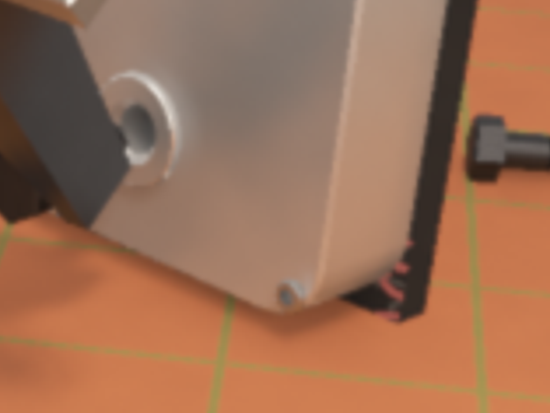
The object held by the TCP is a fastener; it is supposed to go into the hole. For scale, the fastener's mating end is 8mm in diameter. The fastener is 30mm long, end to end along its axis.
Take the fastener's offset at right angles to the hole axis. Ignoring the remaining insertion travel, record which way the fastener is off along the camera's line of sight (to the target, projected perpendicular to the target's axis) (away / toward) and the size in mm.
Away, 3 mm
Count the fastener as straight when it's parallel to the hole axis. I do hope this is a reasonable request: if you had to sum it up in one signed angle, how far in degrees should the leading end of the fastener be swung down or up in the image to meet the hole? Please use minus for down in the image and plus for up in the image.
-5°
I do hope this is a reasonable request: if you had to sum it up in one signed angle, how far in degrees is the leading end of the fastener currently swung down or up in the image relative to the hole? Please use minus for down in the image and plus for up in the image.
+5°
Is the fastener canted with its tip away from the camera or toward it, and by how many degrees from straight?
Tip away from the camera, 8°
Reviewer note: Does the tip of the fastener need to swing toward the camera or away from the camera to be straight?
The tip needs to swing 8° toward the camera.
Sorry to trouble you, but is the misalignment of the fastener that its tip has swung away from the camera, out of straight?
Yes
